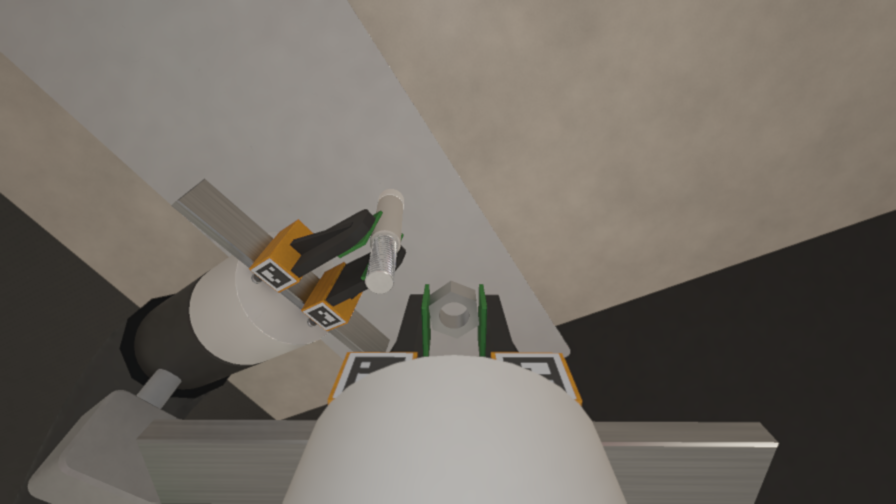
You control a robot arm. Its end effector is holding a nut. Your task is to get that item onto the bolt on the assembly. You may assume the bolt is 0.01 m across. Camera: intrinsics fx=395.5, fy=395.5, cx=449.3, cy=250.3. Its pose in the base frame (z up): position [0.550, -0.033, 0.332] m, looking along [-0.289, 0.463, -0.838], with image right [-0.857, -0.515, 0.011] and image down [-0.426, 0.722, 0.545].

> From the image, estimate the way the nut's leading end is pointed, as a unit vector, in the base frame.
[-0.12, 0.16, -0.98]
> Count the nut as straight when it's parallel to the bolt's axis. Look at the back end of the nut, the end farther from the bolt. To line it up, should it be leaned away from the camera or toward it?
Away
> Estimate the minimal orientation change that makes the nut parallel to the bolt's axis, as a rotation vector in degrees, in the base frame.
[-5, -8, -1]
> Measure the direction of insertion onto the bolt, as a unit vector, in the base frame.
[0.03, 0.08, -1.00]
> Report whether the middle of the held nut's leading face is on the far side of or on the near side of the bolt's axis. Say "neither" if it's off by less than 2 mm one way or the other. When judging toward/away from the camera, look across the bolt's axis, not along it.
Far side
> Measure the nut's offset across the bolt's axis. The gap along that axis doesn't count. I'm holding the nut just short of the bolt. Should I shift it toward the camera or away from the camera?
I should shift it toward the camera.
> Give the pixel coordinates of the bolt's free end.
(379, 282)
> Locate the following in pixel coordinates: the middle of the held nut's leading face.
(454, 303)
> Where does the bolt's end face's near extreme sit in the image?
(379, 271)
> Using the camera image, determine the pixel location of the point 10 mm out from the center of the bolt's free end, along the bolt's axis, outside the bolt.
(377, 300)
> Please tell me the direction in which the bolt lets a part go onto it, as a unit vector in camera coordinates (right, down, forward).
[-0.07, -0.50, 0.86]
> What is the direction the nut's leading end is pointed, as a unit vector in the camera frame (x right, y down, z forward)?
[0.01, -0.37, 0.93]
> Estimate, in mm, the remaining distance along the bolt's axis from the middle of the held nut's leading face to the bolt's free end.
1.5 mm
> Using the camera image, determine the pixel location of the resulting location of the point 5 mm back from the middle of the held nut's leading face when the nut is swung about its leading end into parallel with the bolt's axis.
(455, 312)
